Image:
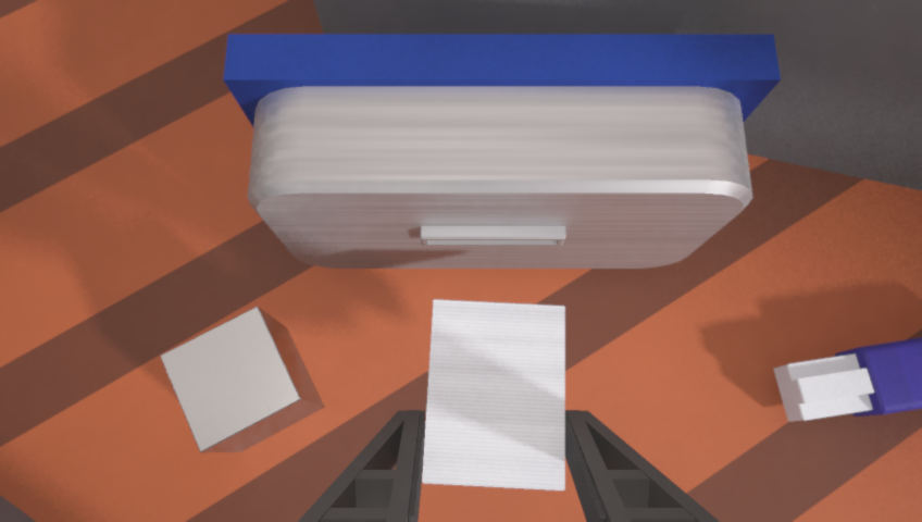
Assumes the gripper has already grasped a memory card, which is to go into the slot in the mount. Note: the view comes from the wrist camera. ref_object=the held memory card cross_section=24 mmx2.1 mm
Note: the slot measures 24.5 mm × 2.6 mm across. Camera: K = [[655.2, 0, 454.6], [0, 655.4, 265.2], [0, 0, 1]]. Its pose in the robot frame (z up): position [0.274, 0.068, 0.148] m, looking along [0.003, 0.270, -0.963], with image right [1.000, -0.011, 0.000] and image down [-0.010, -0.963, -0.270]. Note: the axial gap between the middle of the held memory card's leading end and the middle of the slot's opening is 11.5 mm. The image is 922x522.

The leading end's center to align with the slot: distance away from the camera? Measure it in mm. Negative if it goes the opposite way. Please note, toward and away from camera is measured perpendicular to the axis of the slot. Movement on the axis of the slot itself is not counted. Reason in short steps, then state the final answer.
Leading end at [498, 303], slot at [492, 242]
Gap along the axis ≈ 11.5 mm
Pushed straight in, it lands at [497, 244]
Its miss has a component of 1.9 px further from the camera
Scale that way ≈ 1.6 px/mm
Offset = 1.9 / 1.6 = 1.2 mm
=> -1.2

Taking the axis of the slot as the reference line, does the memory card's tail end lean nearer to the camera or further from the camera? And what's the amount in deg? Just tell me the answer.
Nearer, 2°

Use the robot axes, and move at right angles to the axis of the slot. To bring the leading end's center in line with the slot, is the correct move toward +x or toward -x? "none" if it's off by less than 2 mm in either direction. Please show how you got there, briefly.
Move to the right ≈ -0.9 mm, along [1.00, -0.01, 0.06]
Move further from the camera ≈ -1.2 mm, along [0.06, 0.00, -1.00]
x: -0.9 × 1.0 + -1.2 × 0.06 = -1.0 mm
=> none

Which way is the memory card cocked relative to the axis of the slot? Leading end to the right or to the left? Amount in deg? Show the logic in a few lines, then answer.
Leading end at [498, 303]
30 mm back along its center line: [493, 474]
If it were straight, that would be at [501, 474]
The difference has a component of 8.5 px to the left
At about 5.85 px/mm, that's 8.5 / 5.85 = 1.5 mm
Its tail end leans asin(1.5 / 30) = 3° that way, so its leading end points to the right
=> Right, 3°

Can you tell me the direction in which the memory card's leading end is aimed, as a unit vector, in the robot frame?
[0.06, 1.00, -0.03]

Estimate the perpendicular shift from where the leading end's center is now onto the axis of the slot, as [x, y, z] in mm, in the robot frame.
[-1.0, 0.0, 1.1]

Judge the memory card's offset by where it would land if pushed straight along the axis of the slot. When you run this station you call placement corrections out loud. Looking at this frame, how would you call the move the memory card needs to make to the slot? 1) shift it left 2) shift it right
1

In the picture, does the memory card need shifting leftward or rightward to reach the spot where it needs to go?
It needs shifting leftward.

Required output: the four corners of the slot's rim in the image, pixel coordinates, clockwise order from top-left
[427, 240], [559, 240], [556, 244], [427, 244]

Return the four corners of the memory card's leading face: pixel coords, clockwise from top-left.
[433, 299], [564, 305], [563, 308], [433, 301]

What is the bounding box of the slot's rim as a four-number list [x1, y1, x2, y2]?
[427, 240, 559, 244]
